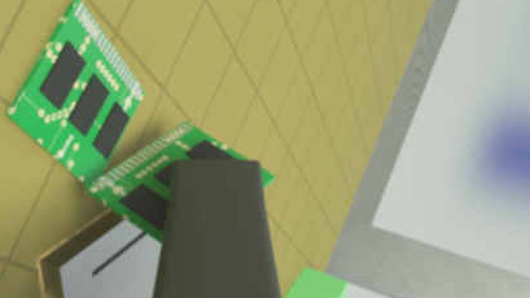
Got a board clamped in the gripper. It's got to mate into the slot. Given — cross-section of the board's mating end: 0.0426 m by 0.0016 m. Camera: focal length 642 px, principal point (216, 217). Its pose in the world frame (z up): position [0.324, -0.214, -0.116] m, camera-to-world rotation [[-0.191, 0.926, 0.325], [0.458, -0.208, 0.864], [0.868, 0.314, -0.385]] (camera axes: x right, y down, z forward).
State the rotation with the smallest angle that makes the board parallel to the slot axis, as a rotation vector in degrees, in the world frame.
[0, -17, 0]
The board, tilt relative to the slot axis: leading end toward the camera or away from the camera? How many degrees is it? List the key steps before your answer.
If it were straight, the board would be seen about 57° from end-on
It's seen about 62° from end-on
Its back end leans 62 - 57 = 5° away from the camera, so its leading end points toward the camera
Answer: toward, 5°
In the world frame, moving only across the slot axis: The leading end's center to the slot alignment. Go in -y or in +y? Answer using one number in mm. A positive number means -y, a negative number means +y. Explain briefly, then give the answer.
Move down in the image ≈ 25.1 mm, along [0.94, -0.33, 0.06]
Move away from the camera ≈ 19.7 mm, along [0.33, 0.94, 0.04]
y: 25.1 × -0.33 + 19.7 × 0.94 = 10.2 mm
Answer: -10.2
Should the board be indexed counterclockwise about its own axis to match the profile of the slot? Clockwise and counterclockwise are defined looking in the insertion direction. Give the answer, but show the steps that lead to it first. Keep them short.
Across its leading end, its midline runs from (85, 188) to (184, 123)
Matched to the slot, that would run from (86, 180) to (182, 130)
So it's rolled about 7° counterclockwise
Answer: no
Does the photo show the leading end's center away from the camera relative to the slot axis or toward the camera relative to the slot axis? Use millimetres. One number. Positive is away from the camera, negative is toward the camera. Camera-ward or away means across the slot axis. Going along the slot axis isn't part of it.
-19.7
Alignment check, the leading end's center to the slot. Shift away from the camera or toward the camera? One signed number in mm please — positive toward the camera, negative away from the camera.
-19.7
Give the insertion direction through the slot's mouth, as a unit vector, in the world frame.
[0.07, 0.02, -1.00]
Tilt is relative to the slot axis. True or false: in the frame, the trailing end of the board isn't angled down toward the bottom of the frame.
False
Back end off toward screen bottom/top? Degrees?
Toward screen bottom, 16°
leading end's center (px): (138, 153)
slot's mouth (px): (135, 240)
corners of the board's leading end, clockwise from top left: (85, 186), (184, 120), (183, 125), (85, 190)
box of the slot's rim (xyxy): [91, 207, 173, 277]
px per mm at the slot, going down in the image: 3.2
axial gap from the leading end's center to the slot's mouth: 4.8 mm
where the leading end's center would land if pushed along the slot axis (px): (124, 149)
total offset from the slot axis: 31.9 mm
